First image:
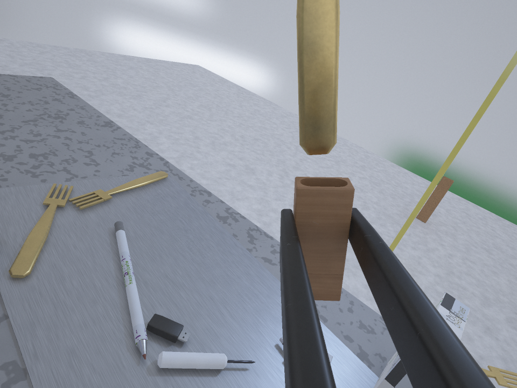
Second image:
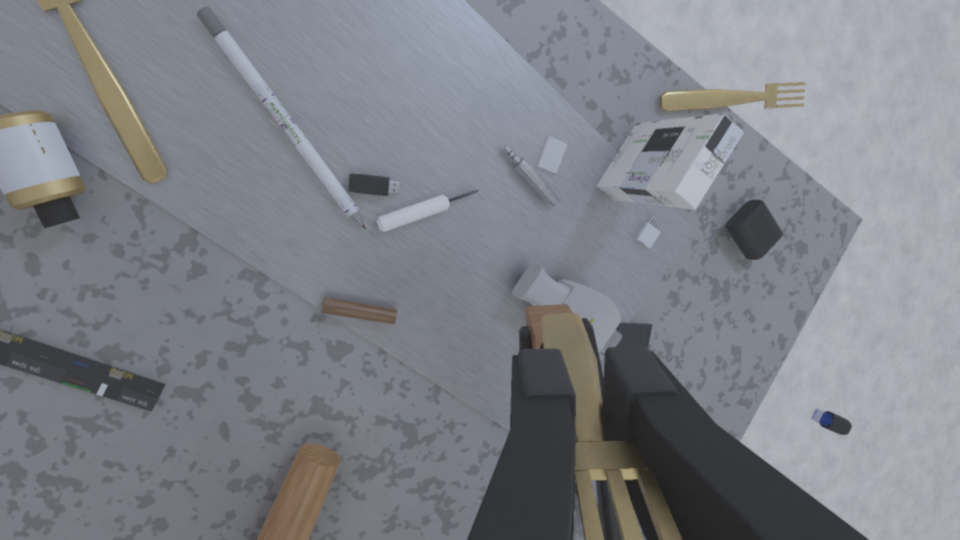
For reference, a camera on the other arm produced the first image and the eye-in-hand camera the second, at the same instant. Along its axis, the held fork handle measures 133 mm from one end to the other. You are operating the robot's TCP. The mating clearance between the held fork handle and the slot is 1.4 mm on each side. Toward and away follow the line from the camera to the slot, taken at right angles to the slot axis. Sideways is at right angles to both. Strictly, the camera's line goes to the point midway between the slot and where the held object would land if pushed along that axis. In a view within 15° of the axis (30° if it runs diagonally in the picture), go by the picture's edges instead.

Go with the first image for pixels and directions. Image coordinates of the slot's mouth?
(323, 182)
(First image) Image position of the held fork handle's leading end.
(318, 153)
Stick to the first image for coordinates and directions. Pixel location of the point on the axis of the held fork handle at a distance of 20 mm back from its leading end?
(318, 100)
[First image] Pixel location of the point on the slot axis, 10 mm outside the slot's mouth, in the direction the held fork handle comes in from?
(326, 155)
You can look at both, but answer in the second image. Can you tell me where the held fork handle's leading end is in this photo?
(560, 317)
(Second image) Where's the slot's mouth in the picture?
(561, 348)
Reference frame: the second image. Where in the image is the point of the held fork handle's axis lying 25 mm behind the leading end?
(565, 338)
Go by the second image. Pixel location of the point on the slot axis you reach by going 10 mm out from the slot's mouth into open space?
(565, 357)
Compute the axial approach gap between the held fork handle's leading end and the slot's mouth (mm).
6
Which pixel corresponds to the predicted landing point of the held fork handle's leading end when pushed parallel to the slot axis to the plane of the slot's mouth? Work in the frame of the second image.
(557, 313)
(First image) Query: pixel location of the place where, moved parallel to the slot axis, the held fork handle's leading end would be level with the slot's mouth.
(316, 168)
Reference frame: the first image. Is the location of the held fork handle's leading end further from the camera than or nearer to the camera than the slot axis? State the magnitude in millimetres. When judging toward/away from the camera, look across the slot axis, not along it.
14 mm further
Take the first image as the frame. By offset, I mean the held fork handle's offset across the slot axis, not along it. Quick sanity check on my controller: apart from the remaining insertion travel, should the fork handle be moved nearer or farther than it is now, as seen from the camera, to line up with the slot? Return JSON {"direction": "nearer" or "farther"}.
{"direction": "nearer"}
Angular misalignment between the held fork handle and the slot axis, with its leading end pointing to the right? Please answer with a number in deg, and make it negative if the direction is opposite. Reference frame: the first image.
4.1
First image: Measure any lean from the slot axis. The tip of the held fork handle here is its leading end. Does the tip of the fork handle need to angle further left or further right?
Further left
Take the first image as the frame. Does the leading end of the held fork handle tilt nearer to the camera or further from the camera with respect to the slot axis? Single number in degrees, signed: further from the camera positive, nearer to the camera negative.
1.2
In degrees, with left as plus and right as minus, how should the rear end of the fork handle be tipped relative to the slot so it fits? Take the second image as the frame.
-4.2°
